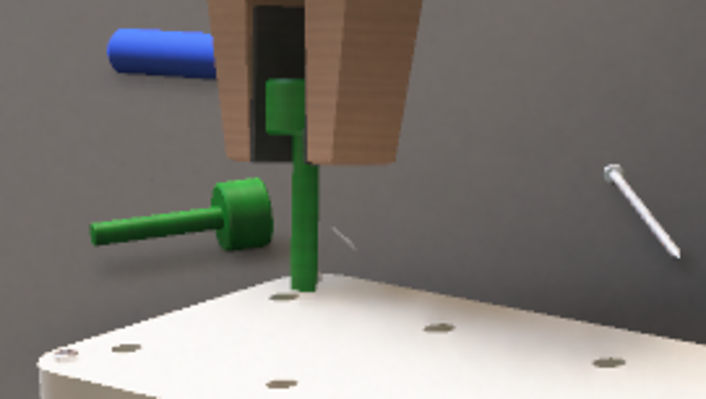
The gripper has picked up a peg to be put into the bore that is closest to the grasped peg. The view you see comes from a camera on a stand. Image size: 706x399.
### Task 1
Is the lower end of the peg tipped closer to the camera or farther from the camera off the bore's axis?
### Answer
Closer
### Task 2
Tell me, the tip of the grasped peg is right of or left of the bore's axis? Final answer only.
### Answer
Right
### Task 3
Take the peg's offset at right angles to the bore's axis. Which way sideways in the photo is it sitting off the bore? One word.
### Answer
right
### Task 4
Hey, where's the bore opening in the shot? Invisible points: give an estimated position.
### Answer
[284, 297]
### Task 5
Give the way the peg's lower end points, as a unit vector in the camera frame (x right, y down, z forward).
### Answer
[-0.02, 1.00, 0.02]
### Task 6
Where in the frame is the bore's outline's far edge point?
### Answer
[284, 292]
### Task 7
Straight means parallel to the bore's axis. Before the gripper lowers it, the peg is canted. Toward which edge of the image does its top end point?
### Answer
Right
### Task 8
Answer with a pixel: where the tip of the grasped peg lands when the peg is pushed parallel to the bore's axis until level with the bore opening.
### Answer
[303, 294]
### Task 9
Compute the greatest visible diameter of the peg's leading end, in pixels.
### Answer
27 px
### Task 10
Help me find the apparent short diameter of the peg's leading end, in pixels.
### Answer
1 px
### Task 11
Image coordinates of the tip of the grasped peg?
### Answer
[303, 290]
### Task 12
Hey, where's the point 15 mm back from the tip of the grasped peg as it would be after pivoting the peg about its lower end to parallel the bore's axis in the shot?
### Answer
[297, 199]
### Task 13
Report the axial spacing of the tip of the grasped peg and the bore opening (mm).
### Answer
1 mm
